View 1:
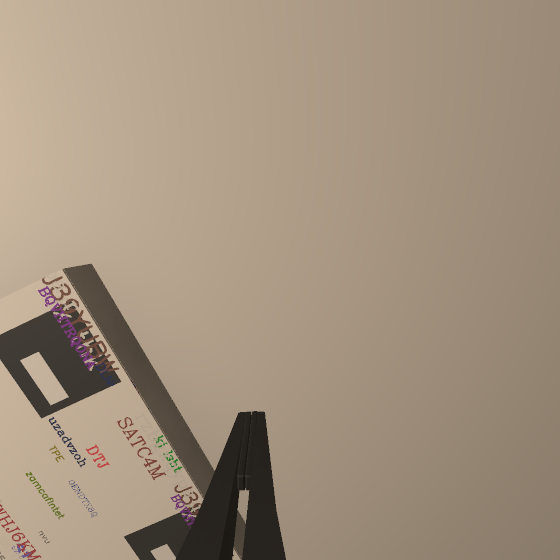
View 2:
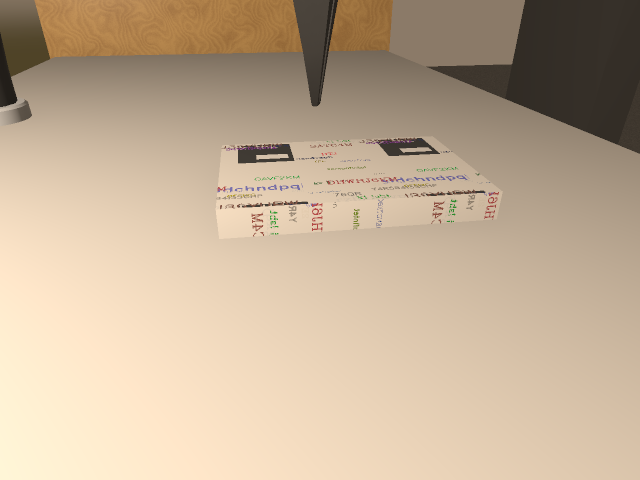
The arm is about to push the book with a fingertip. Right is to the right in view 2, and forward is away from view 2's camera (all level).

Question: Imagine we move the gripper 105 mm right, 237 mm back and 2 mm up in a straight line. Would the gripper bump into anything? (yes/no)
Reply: no
